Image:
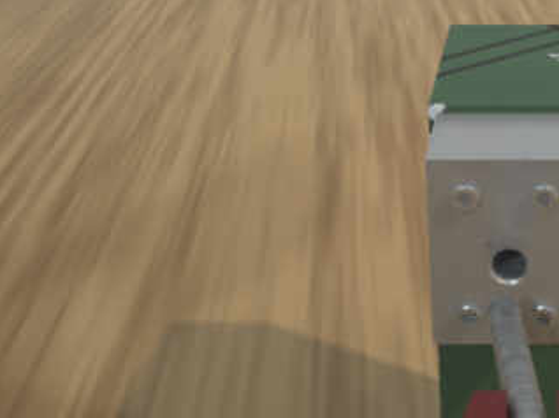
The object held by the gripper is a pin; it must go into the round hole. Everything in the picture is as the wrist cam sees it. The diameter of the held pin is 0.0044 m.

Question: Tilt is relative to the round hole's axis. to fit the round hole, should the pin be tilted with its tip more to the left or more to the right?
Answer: right
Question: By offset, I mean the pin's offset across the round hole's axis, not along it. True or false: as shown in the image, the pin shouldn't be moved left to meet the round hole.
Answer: True
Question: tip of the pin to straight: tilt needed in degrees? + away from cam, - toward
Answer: -9°
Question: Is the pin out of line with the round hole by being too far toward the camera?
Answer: No
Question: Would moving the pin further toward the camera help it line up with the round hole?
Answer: Yes
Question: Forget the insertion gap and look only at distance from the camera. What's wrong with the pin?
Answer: Too far from the camera.
